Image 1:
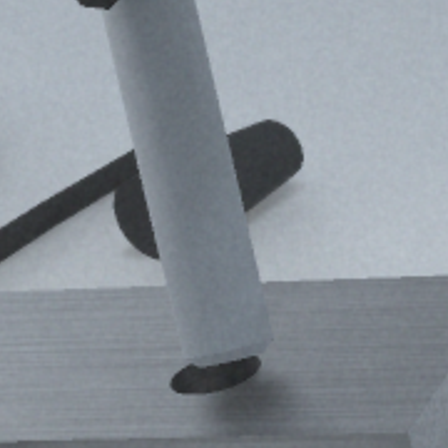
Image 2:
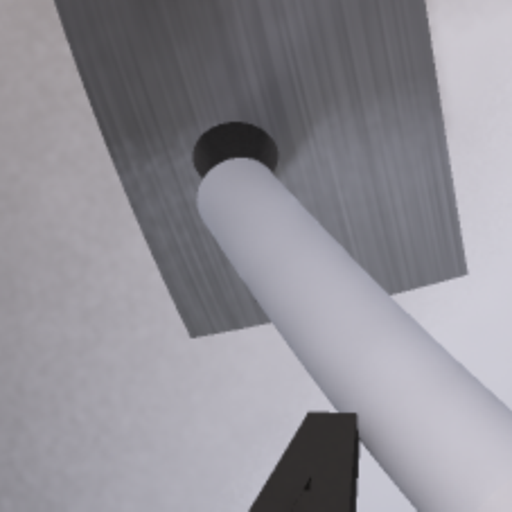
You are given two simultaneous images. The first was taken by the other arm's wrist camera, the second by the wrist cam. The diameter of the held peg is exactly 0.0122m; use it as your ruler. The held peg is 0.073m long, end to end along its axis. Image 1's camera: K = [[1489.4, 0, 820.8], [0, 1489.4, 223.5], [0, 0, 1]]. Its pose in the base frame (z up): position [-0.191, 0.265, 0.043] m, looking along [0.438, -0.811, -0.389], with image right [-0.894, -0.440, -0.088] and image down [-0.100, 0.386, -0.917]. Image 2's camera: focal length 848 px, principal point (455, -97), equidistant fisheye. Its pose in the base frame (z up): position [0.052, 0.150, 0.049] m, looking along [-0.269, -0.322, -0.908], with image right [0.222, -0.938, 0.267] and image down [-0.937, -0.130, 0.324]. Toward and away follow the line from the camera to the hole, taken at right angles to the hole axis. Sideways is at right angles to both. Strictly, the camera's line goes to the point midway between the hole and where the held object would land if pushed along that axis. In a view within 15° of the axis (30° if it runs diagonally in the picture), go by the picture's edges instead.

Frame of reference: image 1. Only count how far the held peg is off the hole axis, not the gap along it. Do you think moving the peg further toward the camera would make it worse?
Yes
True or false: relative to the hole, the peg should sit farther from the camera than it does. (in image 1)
True
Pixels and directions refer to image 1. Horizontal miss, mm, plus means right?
2.6 mm
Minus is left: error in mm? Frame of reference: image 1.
2.6 mm
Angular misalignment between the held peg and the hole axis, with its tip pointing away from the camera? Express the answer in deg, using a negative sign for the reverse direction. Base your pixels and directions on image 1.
-20
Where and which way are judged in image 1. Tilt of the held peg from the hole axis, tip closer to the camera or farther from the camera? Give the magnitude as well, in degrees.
20 degrees closer
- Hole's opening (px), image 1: (215, 373)
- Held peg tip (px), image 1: (231, 359)
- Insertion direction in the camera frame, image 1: [0.09, 0.92, 0.39]
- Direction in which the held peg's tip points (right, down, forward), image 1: [0.20, 0.98, 0.07]
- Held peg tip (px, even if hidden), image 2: (234, 192)
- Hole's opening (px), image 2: (235, 157)
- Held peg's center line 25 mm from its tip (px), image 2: (298, 273)
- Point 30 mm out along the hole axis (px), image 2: (250, 304)
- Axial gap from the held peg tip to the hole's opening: 3.0 mm
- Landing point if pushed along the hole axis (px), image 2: (233, 180)
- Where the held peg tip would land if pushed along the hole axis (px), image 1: (236, 377)
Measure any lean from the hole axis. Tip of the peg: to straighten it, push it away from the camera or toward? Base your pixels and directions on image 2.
Toward
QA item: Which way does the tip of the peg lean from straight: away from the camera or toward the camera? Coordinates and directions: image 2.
The tip leans 13° away from the camera.
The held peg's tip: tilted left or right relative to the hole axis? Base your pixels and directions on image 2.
Left
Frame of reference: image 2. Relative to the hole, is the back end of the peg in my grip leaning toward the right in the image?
Yes
